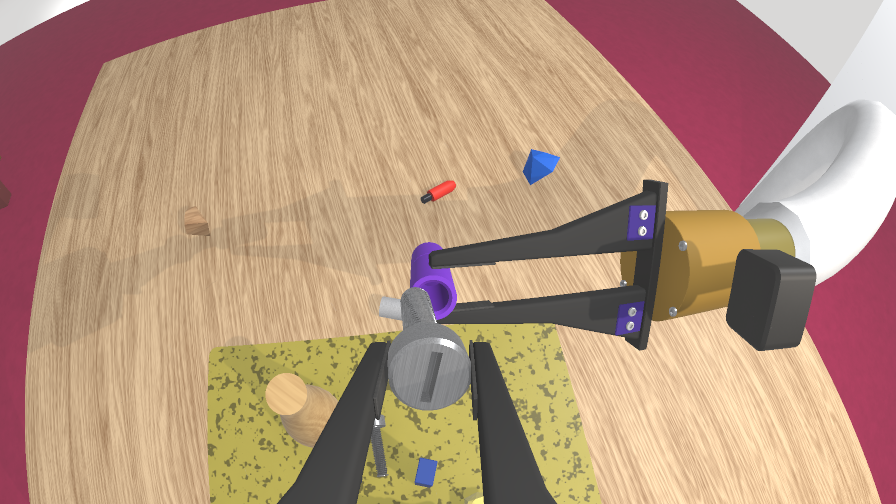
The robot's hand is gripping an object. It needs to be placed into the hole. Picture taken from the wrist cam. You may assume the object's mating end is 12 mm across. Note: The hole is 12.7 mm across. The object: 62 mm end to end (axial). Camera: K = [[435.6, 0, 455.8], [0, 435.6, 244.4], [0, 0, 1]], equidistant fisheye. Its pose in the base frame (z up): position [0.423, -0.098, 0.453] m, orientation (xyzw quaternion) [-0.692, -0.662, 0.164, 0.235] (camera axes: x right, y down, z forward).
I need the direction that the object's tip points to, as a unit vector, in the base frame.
[-0.71, -0.05, -0.70]
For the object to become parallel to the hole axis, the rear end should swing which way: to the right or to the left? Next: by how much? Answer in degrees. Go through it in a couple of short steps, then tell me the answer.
Tip at (415, 300)
50 mm back along its center line: (426, 357)
If it were straight, that would be at (414, 358)
The difference has a component of 12.1 px to the right
At about 3.45 px/mm, that's 12.1 / 3.45 = 3.5 mm
Its rear end leans asin(3.5 / 50) = 4° that way, so its tip points to the left
=> Left, 4°
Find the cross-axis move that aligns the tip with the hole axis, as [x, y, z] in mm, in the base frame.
[-0.4, 7.3, 0.7]
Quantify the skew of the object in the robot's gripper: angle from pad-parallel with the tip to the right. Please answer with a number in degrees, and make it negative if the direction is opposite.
-9
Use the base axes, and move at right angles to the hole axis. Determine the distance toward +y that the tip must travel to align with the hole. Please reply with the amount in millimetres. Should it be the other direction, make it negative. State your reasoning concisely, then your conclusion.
Move to the right ≈ 7.3 mm, along [-0.01, 1.00, 0.04]
Move away from the viewer ≈ -0.5 mm, along [0.70, 0.04, -0.71]
y: 7.3 × 1.0 + -0.5 × 0.04 = 7.3 mm
=> +7.3
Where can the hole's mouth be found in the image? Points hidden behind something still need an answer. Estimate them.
(433, 298)
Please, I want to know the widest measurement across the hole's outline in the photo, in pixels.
32 px
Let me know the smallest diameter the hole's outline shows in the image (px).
30 px
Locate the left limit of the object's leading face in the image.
(400, 301)
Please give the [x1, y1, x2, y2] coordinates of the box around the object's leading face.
[400, 286, 429, 314]
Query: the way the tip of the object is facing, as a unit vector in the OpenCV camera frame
[-0.16, -0.21, 0.96]
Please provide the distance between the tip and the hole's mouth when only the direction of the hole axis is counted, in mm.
0.5 mm
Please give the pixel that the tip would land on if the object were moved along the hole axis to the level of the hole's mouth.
(415, 300)
